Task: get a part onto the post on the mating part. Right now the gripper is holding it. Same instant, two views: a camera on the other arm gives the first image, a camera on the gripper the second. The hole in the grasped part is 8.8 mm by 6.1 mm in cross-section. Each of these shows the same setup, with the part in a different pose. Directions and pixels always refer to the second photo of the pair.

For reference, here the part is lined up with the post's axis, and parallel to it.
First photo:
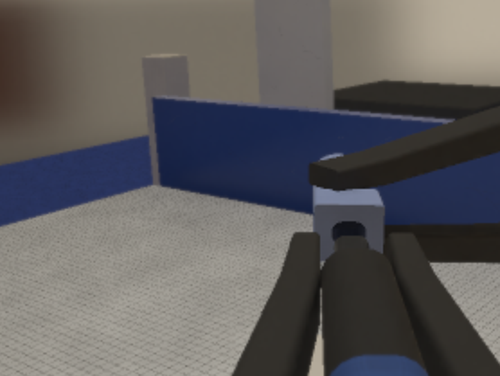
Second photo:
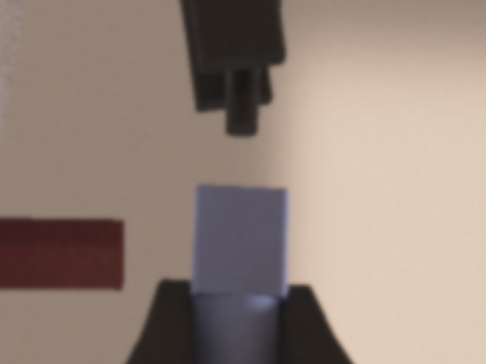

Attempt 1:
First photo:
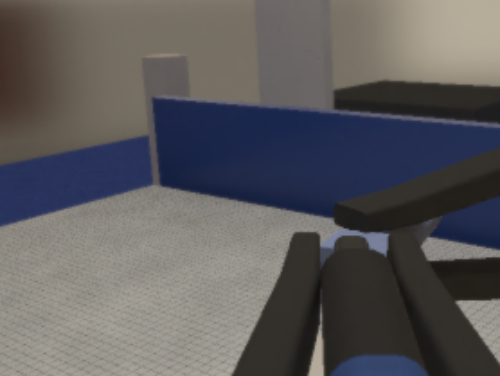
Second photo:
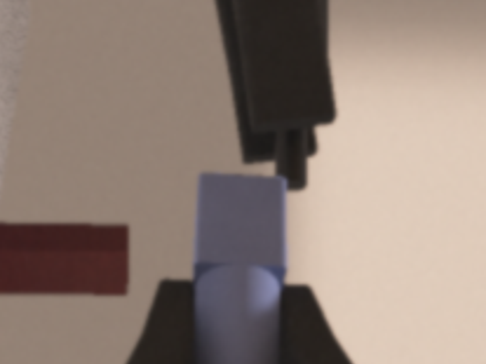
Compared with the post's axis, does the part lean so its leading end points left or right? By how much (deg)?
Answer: 1 degree left

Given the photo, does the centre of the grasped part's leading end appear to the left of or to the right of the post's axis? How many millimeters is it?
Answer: 9.2 mm left

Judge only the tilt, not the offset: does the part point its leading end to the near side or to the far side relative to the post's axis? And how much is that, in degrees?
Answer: 20 degrees to the far side

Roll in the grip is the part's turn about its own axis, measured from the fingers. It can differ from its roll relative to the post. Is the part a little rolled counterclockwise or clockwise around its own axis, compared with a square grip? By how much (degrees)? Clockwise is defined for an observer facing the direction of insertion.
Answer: 0 degrees
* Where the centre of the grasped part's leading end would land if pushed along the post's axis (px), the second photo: [239, 184]
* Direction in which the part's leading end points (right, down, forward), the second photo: [0.03, -0.85, 0.53]

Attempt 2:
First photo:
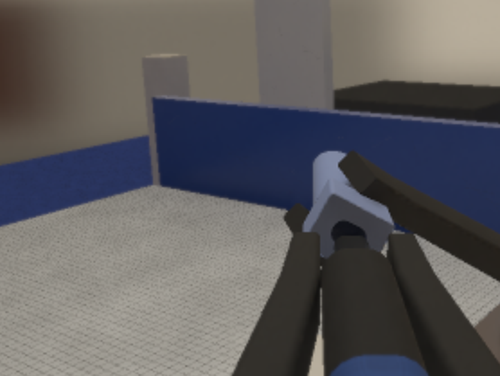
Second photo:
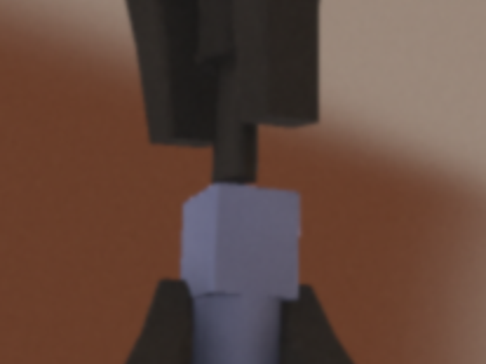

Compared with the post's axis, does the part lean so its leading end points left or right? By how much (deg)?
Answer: 0 degrees

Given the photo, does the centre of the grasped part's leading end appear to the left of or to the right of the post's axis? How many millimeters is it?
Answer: 1.0 mm right

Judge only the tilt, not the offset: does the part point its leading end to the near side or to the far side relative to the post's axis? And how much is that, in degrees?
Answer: 0 degrees

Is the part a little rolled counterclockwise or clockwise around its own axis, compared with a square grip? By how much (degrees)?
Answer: 17 degrees clockwise
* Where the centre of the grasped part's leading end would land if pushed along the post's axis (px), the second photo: [240, 184]
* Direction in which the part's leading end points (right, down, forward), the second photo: [0.03, -0.98, 0.21]

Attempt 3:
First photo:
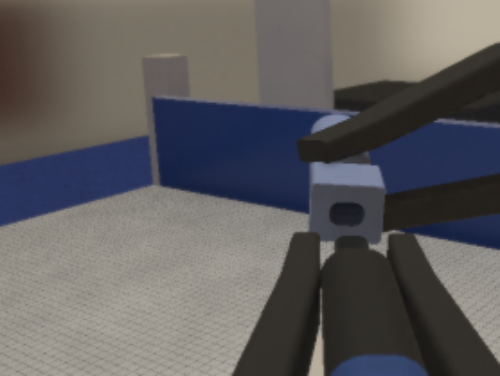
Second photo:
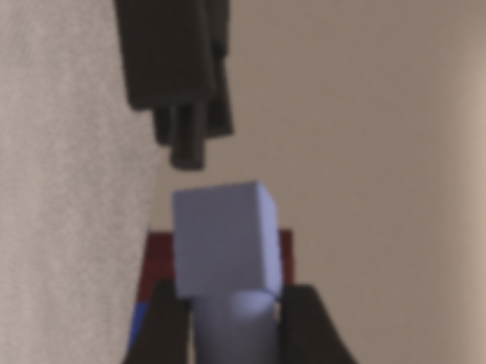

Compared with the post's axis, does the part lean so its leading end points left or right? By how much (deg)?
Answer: 6 degrees left

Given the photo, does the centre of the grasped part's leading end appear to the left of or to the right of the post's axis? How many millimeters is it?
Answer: 6.7 mm right

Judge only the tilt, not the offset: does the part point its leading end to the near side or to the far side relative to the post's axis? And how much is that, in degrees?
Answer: 1 degree to the far side

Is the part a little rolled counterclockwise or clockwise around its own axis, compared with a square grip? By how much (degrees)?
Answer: 14 degrees counterclockwise
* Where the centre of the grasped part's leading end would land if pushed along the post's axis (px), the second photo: [225, 166]
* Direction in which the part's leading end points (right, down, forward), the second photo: [-0.07, -0.97, 0.23]
